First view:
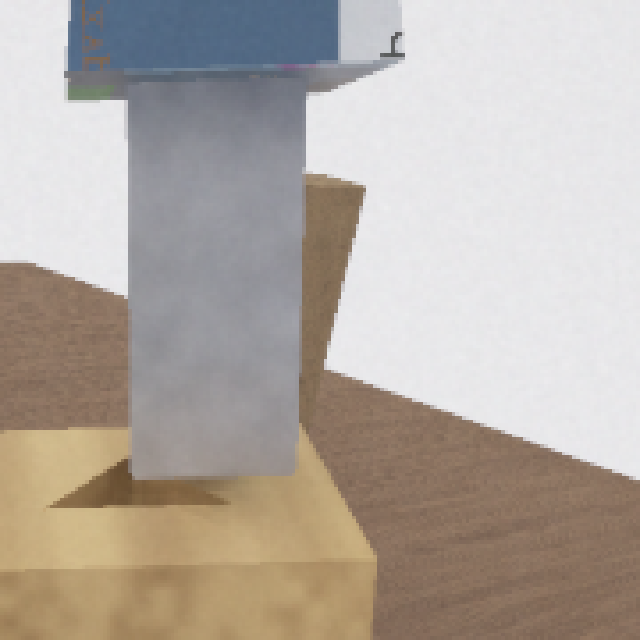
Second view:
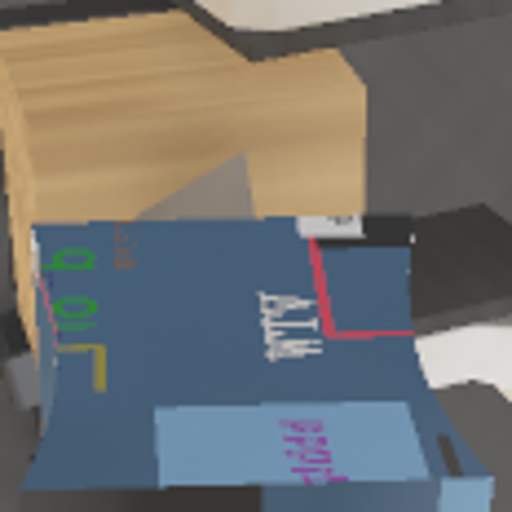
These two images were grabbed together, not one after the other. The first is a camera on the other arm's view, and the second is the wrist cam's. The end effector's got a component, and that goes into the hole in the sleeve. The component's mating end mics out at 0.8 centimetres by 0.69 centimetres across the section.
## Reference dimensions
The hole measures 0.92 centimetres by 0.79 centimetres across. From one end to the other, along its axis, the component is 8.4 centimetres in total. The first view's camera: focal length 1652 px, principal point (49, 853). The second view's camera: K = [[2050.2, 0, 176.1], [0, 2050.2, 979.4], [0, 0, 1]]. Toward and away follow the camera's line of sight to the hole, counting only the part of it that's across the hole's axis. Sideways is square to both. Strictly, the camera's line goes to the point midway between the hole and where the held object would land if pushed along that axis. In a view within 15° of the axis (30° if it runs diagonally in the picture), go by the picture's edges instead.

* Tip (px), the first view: (209, 471)
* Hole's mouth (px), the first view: (134, 489)
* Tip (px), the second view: (207, 212)
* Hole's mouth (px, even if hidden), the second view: (205, 263)
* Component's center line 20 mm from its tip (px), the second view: (224, 354)
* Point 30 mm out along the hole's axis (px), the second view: (317, 484)
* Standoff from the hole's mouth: 0.8 mm
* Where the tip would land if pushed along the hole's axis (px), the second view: (204, 207)
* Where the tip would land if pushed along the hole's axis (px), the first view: (209, 487)
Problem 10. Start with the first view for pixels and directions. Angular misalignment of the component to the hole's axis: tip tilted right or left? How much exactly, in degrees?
1 degree right
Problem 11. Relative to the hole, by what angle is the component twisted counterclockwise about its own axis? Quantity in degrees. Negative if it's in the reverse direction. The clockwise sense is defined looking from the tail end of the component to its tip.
-2
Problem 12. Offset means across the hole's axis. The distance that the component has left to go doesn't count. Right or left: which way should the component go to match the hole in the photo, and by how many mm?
Left, 3.7 mm
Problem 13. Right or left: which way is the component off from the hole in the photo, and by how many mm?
Right, 3.7 mm
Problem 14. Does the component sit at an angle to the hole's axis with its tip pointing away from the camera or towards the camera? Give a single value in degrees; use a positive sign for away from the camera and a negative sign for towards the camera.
-9
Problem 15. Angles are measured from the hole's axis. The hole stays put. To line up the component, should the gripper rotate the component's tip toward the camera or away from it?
Rotate the tip 9° away from the camera.
